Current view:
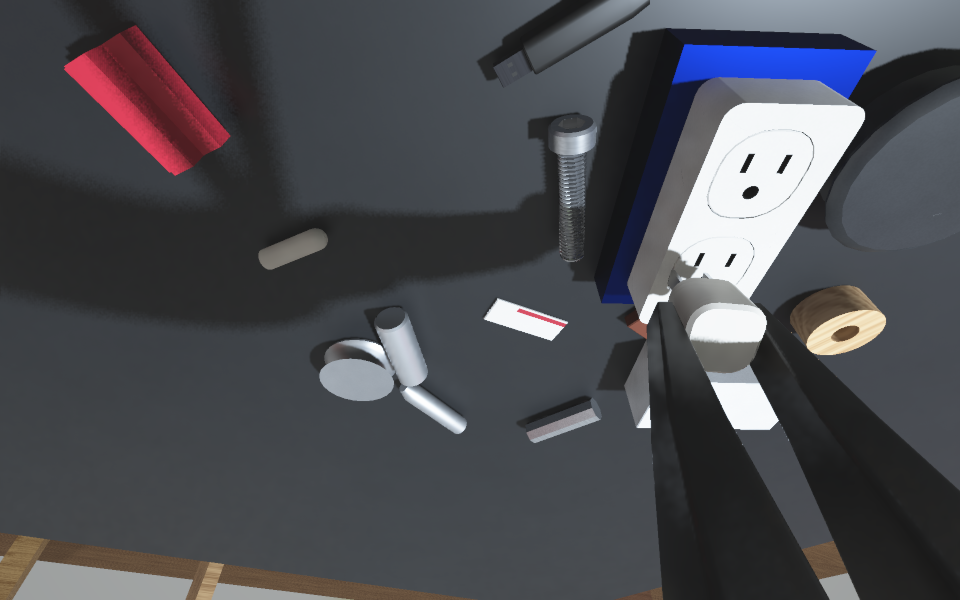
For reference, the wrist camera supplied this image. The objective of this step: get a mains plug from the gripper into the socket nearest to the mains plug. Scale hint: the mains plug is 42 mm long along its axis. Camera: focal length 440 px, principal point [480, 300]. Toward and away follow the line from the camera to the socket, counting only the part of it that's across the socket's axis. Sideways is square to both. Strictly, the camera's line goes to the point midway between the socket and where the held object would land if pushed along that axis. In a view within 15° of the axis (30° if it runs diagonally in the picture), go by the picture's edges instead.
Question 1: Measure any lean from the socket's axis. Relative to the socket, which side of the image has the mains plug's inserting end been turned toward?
Left
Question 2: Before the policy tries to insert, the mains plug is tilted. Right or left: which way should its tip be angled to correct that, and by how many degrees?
Right, 6 degrees
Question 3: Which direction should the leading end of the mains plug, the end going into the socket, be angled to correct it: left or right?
right
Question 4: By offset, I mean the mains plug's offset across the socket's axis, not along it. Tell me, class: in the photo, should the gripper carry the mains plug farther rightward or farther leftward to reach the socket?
It should carry it farther rightward.
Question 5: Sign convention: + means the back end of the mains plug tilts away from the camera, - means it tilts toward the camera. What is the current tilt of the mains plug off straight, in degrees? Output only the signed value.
-19
